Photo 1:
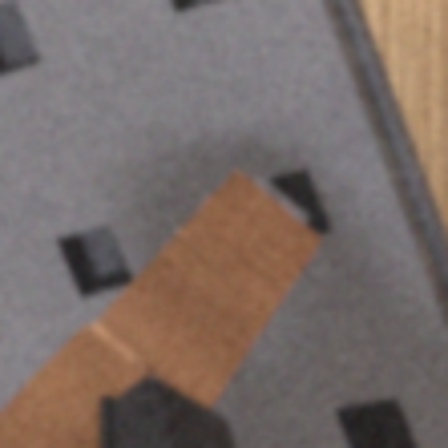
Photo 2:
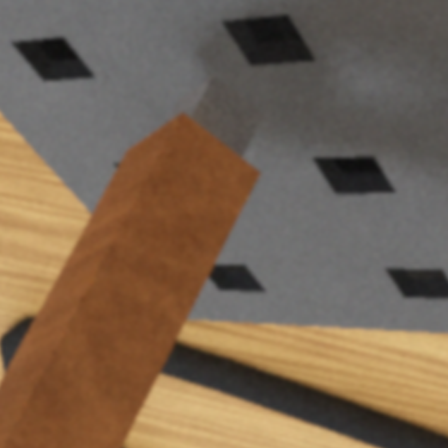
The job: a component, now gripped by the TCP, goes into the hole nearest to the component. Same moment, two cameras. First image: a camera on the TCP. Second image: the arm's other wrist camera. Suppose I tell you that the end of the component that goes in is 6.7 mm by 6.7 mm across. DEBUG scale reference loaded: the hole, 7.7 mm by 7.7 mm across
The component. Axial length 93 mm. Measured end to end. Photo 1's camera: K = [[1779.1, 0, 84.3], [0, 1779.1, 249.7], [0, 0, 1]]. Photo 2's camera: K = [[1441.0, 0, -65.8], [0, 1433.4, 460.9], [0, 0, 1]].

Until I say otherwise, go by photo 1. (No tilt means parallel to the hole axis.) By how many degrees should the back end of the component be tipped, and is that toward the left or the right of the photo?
5.9°, toward the left.
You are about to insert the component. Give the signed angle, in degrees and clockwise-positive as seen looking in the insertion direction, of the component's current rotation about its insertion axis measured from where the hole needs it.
-30.8°
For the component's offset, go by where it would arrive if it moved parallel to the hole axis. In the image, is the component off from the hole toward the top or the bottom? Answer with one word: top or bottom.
top
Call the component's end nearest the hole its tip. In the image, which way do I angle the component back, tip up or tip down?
Tip up
